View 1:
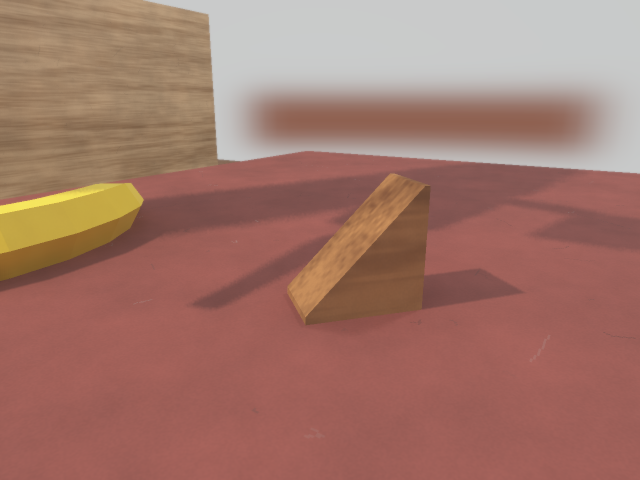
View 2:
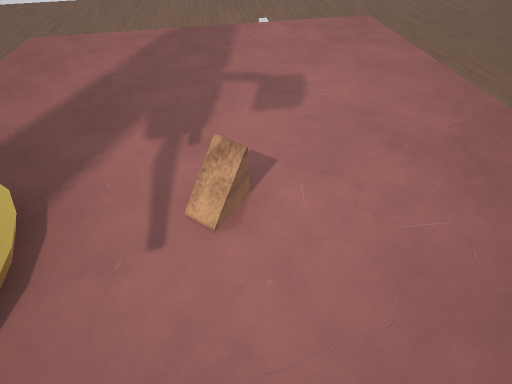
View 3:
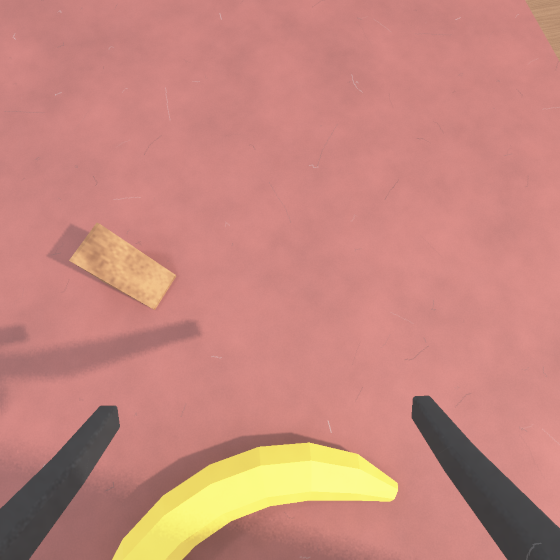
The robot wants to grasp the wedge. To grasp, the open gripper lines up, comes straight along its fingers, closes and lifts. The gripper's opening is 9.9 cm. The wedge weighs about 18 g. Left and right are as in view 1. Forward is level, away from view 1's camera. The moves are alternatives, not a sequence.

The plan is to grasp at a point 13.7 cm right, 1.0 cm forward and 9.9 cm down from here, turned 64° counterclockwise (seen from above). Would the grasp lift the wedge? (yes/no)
yes

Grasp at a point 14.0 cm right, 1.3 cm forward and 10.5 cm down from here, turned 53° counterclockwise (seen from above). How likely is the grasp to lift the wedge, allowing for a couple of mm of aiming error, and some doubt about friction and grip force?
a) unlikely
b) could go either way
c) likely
c
